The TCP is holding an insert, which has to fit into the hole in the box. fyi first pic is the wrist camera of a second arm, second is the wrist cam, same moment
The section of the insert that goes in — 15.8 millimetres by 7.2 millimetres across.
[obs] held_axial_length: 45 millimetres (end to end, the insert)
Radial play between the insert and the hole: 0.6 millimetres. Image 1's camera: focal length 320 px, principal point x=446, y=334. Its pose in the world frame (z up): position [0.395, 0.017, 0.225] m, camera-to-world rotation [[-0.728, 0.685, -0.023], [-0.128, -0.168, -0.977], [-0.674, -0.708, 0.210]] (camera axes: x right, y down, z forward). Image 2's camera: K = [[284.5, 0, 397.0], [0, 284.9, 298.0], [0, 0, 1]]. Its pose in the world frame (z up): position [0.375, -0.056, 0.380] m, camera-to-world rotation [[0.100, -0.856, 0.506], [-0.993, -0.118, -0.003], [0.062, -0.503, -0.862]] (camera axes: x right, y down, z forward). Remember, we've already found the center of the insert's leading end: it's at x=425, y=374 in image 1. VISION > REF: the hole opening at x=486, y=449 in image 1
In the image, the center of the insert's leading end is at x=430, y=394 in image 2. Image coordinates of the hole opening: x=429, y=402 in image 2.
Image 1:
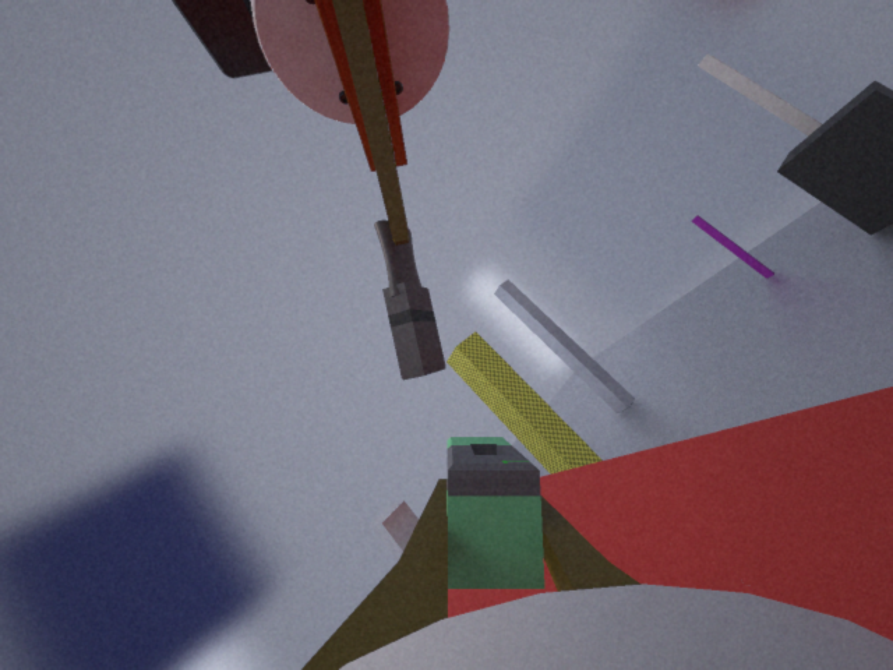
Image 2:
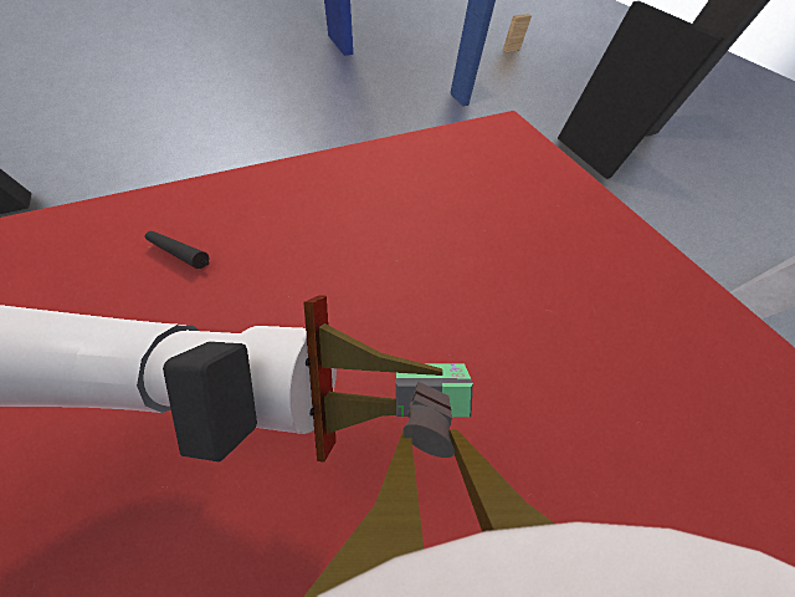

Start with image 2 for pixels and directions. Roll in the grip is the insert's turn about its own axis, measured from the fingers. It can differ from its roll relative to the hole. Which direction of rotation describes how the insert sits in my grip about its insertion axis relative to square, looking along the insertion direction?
Clockwise

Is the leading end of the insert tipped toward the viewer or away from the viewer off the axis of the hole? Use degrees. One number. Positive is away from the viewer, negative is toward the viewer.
13

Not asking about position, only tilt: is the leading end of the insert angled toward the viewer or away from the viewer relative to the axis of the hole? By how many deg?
Away, 13°

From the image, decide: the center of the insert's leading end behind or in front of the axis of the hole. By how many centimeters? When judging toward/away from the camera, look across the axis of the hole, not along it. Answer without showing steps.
In front, 1.8 cm

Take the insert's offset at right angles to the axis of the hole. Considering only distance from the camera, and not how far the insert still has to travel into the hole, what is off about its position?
It is too close to the camera

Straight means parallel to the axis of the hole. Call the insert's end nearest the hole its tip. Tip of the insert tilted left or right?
Right

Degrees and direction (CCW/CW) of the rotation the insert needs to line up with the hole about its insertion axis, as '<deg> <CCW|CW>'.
23 CCW

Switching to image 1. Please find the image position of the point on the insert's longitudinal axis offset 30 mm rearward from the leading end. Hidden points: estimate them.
x=404, y=277

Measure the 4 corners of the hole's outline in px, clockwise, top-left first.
x=470, y=444, x=496, y=444, x=506, y=455, x=474, y=455

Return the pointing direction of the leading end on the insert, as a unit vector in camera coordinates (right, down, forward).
[0.22, 0.97, -0.06]

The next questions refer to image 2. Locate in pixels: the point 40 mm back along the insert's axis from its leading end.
x=428, y=433

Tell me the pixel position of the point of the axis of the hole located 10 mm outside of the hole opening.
x=431, y=413

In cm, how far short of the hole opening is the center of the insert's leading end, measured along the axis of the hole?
2.2 cm

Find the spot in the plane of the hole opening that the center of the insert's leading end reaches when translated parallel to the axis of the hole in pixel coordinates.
x=427, y=373

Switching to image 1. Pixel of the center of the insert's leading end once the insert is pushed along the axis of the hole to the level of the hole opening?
x=424, y=450

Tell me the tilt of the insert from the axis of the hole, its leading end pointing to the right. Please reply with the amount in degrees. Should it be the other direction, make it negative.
13

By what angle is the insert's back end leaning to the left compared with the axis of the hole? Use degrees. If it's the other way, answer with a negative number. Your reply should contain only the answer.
13

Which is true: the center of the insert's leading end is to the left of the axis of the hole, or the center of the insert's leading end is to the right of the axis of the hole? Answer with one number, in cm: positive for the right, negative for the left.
-1.8

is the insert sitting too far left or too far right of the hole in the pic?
too far left

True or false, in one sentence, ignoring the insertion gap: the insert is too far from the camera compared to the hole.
False, it is not too far from the camera.
